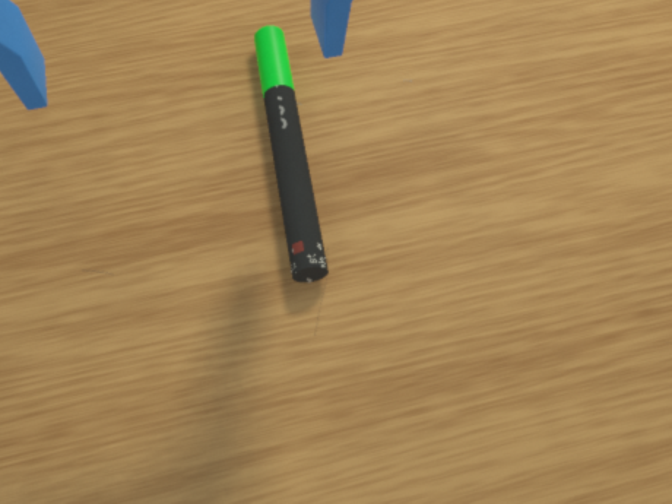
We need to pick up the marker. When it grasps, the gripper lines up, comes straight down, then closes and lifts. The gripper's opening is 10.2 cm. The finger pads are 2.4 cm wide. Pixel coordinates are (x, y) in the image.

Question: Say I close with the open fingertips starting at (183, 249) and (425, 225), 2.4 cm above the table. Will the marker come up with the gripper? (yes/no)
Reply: no
